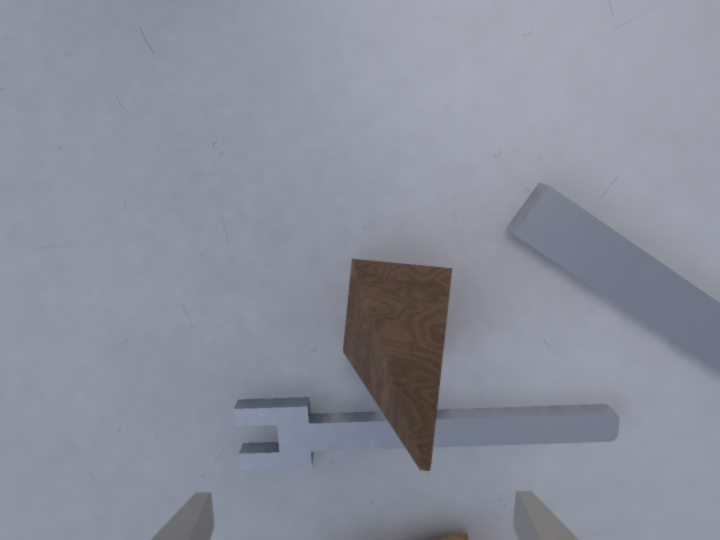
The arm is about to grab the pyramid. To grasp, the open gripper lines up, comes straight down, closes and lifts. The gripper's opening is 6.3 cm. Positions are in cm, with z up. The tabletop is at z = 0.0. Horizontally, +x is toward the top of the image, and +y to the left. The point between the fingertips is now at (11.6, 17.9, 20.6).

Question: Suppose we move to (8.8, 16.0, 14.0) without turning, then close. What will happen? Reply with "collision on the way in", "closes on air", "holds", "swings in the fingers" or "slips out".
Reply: holds
